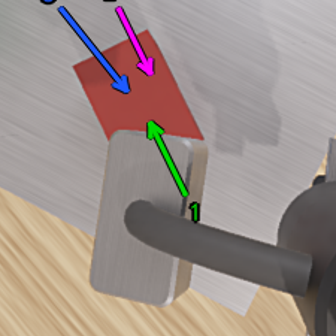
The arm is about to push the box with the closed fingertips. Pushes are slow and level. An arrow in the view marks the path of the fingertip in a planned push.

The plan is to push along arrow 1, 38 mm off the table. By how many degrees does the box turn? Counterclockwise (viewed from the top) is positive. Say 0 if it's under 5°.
0
